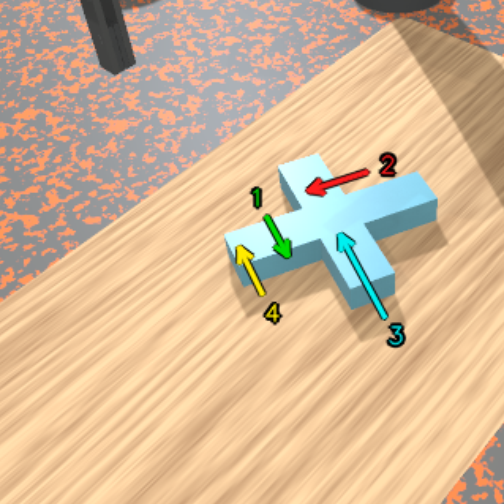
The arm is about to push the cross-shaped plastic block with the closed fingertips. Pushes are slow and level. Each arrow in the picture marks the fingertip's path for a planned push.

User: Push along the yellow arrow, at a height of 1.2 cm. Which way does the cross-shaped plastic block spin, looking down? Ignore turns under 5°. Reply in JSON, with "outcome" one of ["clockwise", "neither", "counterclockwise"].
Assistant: {"outcome": "clockwise"}

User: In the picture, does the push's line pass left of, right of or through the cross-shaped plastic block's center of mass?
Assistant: Left of it

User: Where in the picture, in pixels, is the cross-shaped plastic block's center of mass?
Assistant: [333, 227]

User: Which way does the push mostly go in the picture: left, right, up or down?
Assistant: up
